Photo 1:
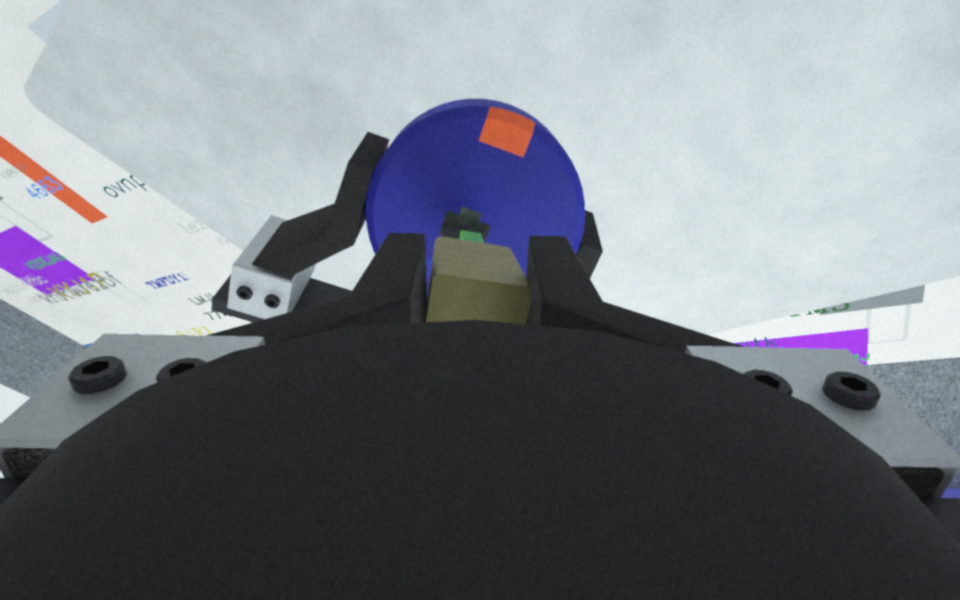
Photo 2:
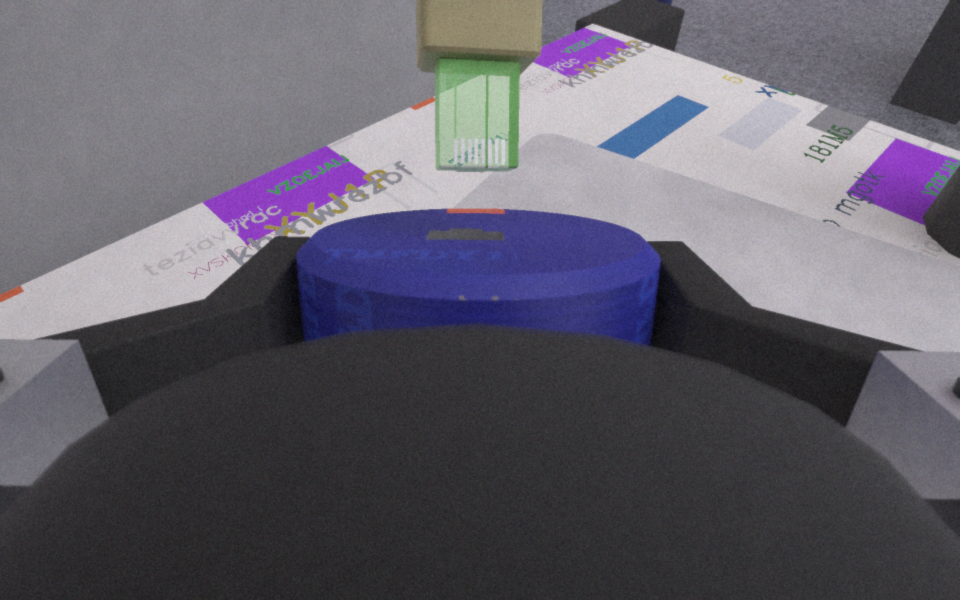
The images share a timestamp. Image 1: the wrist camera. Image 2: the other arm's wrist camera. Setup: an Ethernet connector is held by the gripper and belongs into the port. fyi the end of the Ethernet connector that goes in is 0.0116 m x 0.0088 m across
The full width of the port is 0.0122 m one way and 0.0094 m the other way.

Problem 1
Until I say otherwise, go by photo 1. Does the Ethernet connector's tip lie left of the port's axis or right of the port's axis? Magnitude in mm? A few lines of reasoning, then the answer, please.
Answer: Tip at [467, 253], port at [464, 230]
Gap along the axis ≈ 10.5 mm
Pushed straight in, it lands at [467, 238]
Its miss has a component of 3.2 px right
Scale that way ≈ 3.8 px/mm
Offset = 3.2 / 3.8 = 0.8 mm
Answer: right, 0.8 mm
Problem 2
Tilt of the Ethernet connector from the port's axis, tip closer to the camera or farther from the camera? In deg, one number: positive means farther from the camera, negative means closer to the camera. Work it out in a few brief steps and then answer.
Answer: If it were straight, the Ethernet connector would be seen about 21° from end-on
It's seen about 12° from end-on
Its back end leans 21 - 12 = 9° closer to the camera, so its tip points farther from the camera
Answer: +9
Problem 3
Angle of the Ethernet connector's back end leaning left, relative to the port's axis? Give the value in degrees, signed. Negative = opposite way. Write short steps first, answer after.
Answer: Tip at [467, 253]
30 mm back along its center line: [472, 286]
If it were straight, that would be at [465, 308]
The difference has a component of 6.3 px right
At about 5.09 px/mm, that's 6.3 / 5.09 = 1.2 mm
Its back end leans asin(1.2 / 30) = 2° that way, so its tip points left
Answer: -2
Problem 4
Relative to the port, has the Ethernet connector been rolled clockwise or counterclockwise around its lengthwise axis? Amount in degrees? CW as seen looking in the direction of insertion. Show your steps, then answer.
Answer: Across its tip, its midline runs from [444, 249] to [490, 257]
Matched to the port, that would run from [445, 245] to [489, 260]
So it's rolled about 10° counterclockwise
Answer: counterclockwise, 10 deg
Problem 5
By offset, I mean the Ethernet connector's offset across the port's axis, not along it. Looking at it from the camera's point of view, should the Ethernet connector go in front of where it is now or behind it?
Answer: front
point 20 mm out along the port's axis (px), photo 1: [463, 258]
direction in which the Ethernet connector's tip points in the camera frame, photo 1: [-0.05, -0.30, 0.95]
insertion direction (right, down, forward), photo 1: [0.00, -0.45, 0.90]
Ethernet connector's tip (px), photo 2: [475, 169]
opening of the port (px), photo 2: [465, 235]
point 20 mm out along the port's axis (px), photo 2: [466, 103]
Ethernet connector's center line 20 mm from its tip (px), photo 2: [476, 28]
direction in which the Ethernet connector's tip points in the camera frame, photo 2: [0.00, 0.99, 0.15]
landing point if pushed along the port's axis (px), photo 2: [475, 237]
